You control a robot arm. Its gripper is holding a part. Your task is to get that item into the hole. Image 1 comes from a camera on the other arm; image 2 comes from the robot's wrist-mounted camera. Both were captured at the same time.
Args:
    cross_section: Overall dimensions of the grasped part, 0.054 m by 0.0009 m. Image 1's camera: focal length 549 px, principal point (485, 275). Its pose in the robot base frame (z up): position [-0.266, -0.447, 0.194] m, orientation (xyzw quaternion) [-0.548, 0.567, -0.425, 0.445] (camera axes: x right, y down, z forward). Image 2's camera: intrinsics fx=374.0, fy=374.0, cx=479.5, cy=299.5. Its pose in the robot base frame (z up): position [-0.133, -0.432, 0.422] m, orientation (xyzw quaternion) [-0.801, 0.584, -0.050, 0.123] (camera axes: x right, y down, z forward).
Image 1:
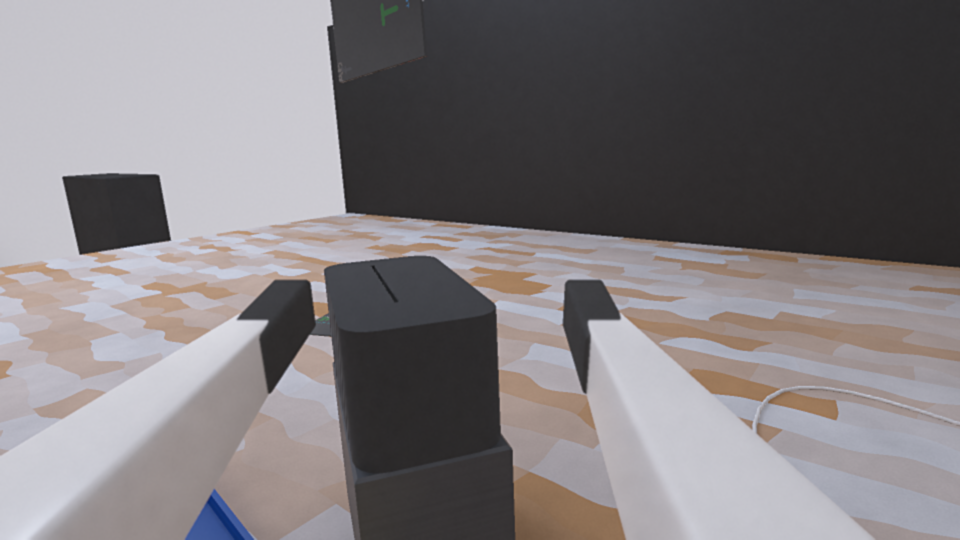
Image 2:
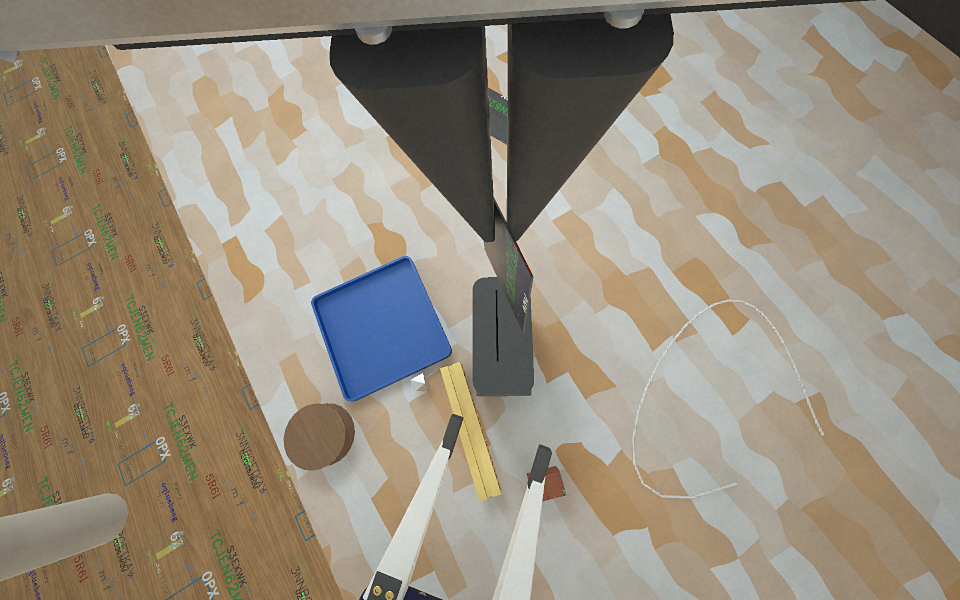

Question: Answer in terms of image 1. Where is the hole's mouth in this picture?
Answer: (383, 281)
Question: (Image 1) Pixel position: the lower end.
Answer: (378, 71)
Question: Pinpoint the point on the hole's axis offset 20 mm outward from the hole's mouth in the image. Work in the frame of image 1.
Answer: (378, 223)
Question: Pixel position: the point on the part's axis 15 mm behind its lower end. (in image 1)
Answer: (373, 22)
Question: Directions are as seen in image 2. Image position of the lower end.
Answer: (503, 289)
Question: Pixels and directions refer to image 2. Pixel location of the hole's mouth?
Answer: (497, 324)
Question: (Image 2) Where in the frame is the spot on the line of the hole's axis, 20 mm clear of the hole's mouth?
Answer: (496, 319)
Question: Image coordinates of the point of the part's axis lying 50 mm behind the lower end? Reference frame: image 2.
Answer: (502, 253)
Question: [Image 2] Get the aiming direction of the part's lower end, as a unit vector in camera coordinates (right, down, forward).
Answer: [0.07, 0.29, 0.95]
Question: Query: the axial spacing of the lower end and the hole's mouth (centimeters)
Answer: 6.89 cm
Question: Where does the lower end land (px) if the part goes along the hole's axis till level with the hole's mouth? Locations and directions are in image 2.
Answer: (503, 315)
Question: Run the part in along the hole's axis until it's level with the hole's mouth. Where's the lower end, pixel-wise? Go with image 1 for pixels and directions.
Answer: (395, 275)
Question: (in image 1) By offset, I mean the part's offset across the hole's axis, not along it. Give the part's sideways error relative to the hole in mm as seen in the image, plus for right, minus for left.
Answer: +4.2 mm
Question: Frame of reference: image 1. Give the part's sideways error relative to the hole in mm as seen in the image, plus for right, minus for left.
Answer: +4.2 mm
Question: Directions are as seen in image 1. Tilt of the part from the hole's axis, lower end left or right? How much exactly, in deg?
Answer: Right, 1.0°
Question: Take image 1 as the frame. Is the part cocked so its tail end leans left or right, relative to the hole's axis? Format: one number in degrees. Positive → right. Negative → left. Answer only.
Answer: -1.0
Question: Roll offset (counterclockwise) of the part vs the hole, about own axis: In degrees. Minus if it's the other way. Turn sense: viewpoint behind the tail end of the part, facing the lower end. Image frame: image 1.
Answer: 22.4
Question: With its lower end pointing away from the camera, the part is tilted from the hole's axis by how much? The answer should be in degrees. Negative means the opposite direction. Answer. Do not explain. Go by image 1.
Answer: -2.2
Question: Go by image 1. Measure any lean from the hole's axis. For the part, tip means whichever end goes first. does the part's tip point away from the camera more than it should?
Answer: no
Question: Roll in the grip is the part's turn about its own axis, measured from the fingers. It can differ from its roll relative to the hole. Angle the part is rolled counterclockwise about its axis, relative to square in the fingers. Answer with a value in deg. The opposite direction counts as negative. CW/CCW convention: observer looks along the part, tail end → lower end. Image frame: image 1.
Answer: 22.4
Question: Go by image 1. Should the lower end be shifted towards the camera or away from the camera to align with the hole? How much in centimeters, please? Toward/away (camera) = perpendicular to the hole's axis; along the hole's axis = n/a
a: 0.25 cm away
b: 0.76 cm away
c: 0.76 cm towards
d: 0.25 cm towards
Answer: c
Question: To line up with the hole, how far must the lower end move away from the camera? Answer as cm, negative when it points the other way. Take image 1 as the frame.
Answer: -0.76
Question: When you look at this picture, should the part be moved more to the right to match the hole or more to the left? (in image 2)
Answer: left
